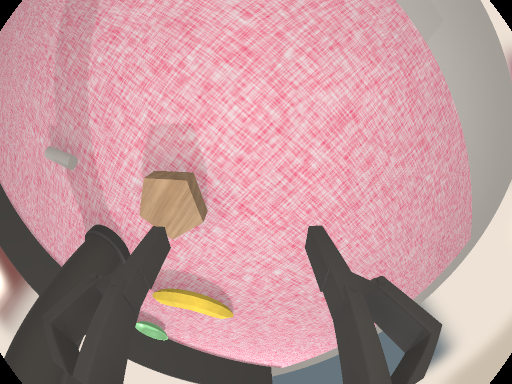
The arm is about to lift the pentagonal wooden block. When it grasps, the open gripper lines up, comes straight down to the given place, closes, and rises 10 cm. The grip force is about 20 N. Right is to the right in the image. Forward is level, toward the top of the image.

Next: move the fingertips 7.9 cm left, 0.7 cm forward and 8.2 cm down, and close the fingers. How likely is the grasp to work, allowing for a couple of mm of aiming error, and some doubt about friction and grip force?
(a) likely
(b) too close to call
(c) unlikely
a
